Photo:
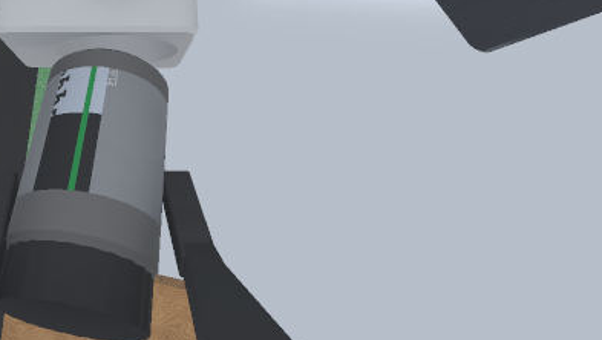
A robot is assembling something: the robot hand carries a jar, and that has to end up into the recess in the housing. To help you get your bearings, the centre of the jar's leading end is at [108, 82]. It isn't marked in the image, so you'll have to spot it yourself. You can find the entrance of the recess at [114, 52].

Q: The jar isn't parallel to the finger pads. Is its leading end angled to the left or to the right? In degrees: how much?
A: 9.7 degrees right
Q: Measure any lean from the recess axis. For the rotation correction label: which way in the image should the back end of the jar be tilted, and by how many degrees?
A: Right, 7.2°
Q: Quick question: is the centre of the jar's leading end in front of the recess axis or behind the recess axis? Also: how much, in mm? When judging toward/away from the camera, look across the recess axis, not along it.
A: Can't tell exactly from this view: somewhere between 7.0 mm in front and 3.0 mm behind. A closer look or another angle would help.
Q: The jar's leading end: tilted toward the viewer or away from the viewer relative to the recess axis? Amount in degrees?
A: 25.4 degrees away
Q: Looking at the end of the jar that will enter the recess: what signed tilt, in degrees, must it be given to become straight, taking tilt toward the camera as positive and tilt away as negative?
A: 25.4°
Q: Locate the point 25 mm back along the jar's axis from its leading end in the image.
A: [97, 150]
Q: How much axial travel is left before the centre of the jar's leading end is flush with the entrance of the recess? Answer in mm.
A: 12.2 mm
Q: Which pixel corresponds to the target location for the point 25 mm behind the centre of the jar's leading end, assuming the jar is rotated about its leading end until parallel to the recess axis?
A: [108, 159]
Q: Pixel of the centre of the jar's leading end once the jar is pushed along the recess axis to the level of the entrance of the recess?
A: [108, 47]
